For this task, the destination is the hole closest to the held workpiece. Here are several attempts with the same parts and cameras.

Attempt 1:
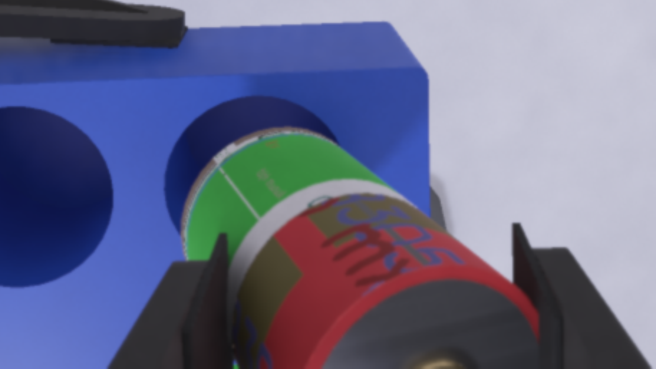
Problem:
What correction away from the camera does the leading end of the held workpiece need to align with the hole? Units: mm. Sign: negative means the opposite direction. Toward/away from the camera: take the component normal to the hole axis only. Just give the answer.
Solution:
0.3

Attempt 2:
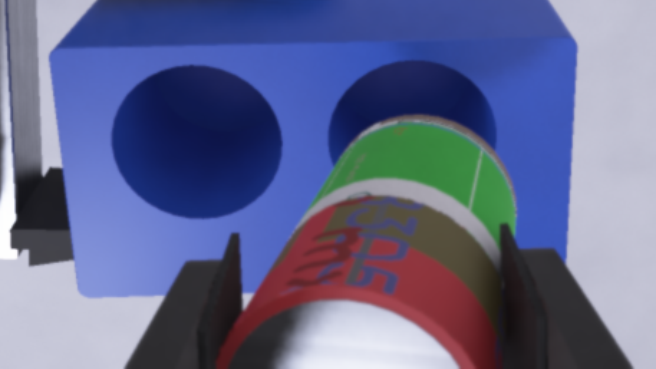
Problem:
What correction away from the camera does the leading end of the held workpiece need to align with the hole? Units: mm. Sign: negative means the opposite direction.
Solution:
2.7

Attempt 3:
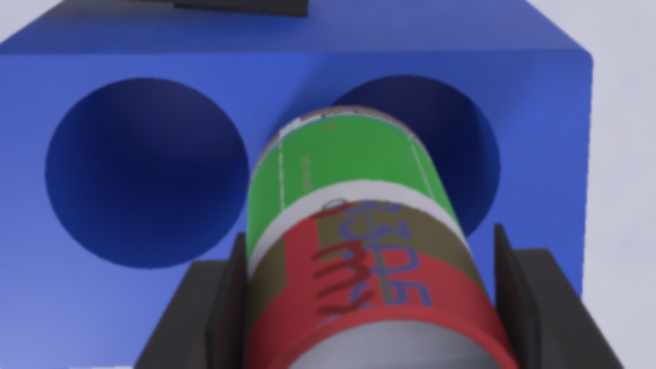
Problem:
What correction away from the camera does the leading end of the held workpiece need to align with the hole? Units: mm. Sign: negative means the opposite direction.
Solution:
-1.4

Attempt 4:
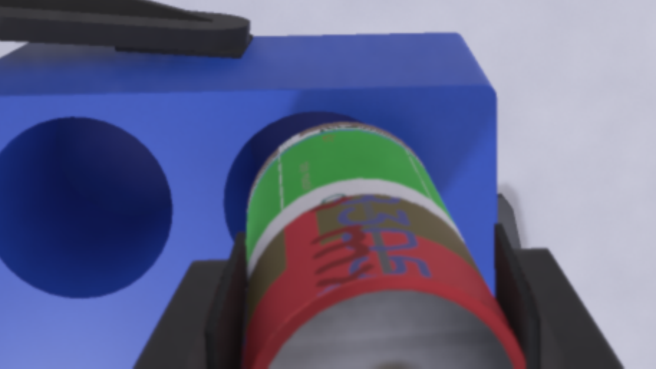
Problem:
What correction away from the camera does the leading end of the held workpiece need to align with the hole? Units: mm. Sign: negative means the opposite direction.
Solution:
2.5

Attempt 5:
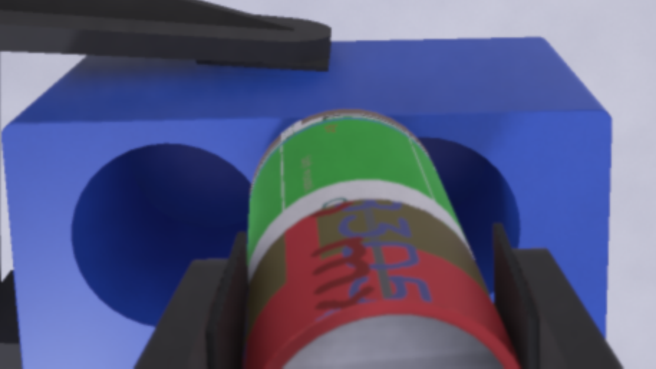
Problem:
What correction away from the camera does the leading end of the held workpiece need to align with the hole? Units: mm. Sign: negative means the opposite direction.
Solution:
8.1

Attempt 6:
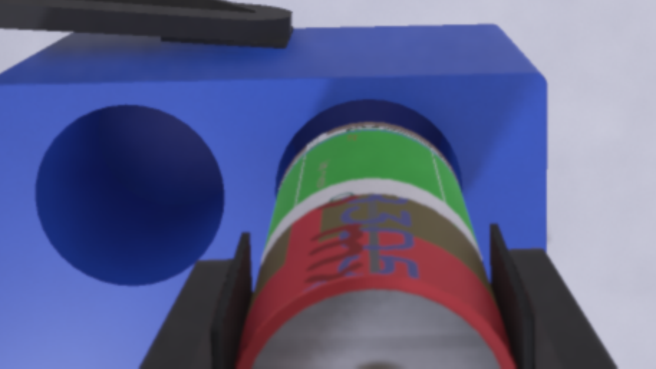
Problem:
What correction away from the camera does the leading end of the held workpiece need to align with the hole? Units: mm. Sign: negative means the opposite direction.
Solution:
0.0
